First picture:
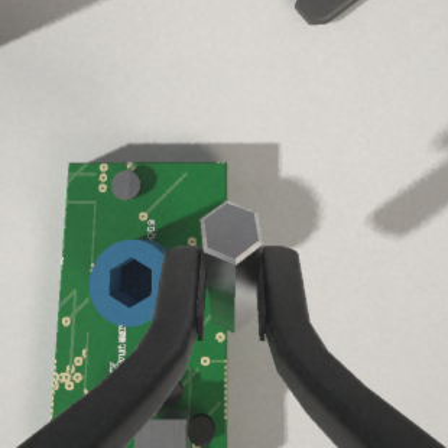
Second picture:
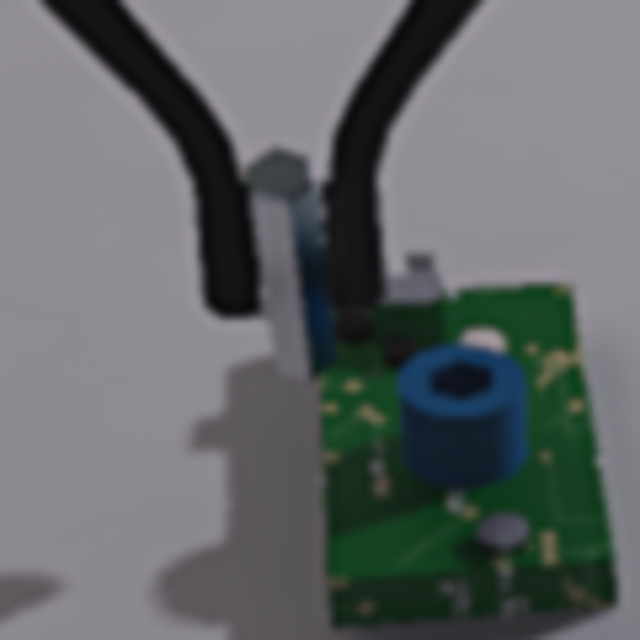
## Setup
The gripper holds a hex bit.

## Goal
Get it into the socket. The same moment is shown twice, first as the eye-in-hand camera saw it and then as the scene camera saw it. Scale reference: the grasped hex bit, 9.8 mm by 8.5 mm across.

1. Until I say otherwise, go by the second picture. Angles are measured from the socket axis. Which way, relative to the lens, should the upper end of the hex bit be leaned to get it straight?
Away from the lens

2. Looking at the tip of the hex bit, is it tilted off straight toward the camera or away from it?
Away
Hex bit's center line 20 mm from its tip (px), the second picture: (293, 273)
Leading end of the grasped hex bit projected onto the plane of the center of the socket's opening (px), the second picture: (305, 368)

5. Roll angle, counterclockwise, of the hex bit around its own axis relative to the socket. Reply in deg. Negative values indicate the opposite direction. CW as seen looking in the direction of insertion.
8
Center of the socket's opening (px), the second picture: (461, 380)
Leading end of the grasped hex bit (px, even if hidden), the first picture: (231, 309)
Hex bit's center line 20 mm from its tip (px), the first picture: (231, 278)
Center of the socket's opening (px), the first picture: (130, 282)
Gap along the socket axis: 2.2 mm
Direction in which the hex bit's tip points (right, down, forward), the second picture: [-0.11, 0.51, 0.85]

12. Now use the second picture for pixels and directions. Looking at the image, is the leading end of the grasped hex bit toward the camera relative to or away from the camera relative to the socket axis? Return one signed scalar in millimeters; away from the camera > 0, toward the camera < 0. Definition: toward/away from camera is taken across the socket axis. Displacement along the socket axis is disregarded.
5.1

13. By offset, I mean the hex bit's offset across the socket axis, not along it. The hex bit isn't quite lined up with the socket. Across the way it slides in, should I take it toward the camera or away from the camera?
toward
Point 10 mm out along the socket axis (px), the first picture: (120, 286)
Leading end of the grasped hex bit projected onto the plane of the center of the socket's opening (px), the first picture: (231, 307)
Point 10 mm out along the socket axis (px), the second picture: (458, 321)
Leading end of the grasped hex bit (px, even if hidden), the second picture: (304, 355)
